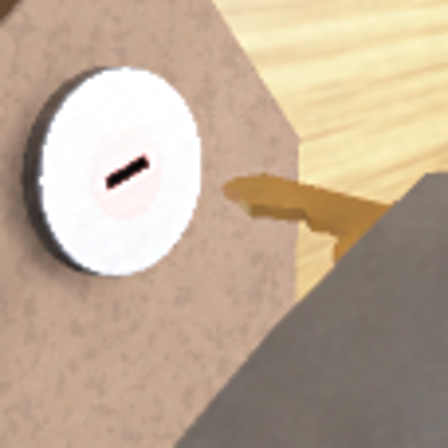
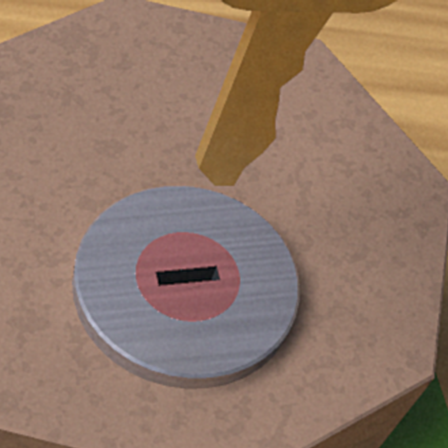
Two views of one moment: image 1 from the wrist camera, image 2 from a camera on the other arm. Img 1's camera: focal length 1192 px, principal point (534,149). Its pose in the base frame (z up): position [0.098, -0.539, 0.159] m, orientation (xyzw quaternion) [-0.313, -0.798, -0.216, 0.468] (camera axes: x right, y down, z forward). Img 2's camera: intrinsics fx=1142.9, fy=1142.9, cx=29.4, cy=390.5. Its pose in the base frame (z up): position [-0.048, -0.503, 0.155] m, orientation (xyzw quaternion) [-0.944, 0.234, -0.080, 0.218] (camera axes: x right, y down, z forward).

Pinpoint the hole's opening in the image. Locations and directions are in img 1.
(127,172)
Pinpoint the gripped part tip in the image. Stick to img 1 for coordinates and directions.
(229,188)
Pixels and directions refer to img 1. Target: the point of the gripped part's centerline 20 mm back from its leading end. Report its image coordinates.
(338,217)
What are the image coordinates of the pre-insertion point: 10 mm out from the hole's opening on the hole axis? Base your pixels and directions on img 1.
(178,176)
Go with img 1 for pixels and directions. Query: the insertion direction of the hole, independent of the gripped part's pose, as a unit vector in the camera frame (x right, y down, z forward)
[-0.88, -0.05, 0.47]
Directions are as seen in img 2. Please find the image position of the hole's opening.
(187,276)
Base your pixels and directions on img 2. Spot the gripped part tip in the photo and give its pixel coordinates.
(222,179)
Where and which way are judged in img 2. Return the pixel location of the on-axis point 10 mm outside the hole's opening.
(201,233)
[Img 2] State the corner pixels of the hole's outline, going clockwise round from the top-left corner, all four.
(155,271), (216,265), (220,280), (158,286)
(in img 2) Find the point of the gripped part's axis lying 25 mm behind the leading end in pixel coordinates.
(294,11)
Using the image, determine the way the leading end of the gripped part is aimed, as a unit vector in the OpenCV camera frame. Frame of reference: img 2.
[-0.15, 0.53, 0.84]
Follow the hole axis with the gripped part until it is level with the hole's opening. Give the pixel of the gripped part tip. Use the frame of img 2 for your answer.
(192,270)
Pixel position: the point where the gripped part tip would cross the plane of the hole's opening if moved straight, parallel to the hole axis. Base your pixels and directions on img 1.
(124,178)
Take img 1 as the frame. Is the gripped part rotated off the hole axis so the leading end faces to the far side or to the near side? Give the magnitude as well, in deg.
Far side, 4 degrees
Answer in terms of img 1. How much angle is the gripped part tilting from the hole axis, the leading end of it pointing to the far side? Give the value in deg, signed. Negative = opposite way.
+4
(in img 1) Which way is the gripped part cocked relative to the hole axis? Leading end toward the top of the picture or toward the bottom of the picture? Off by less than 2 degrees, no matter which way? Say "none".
Up
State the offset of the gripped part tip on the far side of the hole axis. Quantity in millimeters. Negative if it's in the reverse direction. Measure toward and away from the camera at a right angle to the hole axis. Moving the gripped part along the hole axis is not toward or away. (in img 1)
0
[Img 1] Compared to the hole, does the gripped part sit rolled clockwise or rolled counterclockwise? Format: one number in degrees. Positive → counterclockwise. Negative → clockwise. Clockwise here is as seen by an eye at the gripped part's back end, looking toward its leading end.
0
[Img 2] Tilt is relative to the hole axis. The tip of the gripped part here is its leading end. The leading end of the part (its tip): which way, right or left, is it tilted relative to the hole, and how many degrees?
Left, 4°
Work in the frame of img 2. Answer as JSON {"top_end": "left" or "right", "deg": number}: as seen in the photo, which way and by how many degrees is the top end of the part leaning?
{"top_end": "right", "deg": 4}
